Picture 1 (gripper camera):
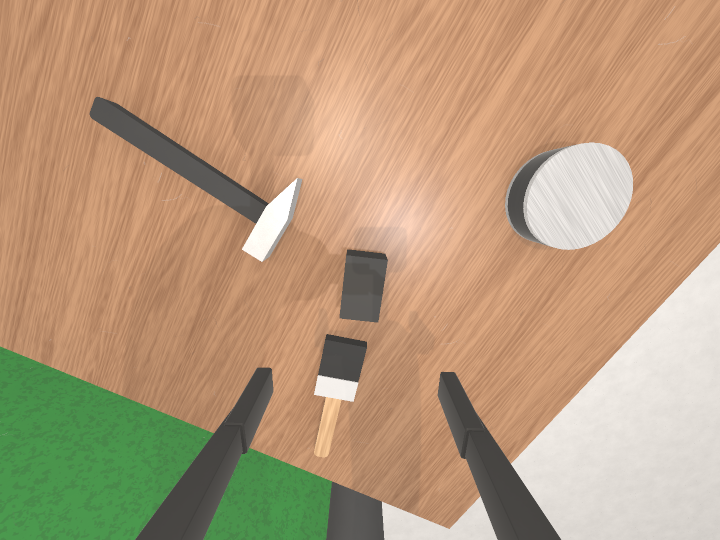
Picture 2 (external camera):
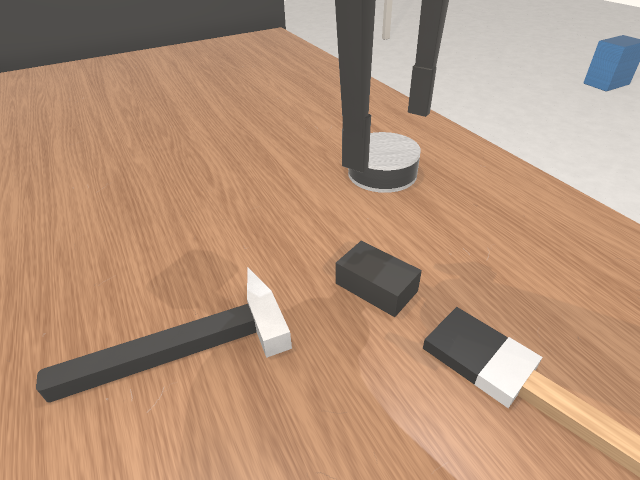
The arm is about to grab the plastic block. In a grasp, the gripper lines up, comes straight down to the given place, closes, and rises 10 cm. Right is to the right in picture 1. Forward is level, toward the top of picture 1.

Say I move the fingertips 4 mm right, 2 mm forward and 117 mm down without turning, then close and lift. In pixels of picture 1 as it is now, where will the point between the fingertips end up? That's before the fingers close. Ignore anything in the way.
(362, 293)

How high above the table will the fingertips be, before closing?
33 mm

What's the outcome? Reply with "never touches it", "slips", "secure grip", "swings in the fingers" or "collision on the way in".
never touches it
